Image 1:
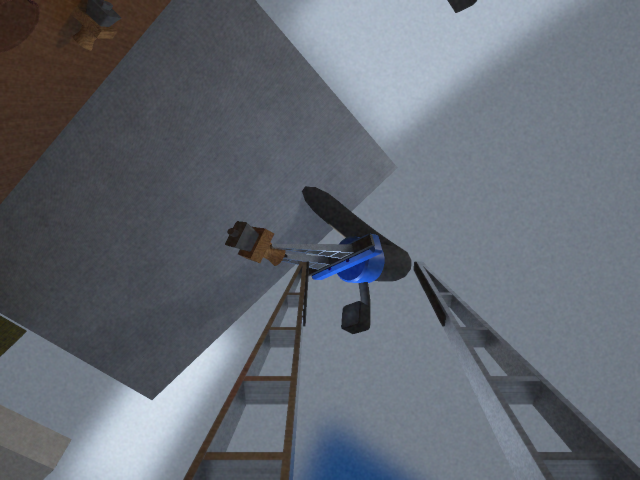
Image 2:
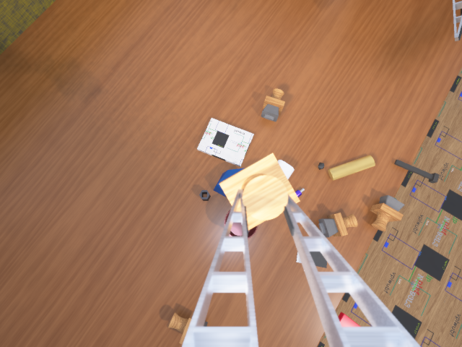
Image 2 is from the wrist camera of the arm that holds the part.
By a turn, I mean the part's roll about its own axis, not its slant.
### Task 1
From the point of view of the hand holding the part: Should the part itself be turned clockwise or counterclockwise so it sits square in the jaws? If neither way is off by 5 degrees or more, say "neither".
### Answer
Clockwise

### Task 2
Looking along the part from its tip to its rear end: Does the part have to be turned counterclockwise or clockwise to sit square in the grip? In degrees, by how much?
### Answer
30 degrees counterclockwise
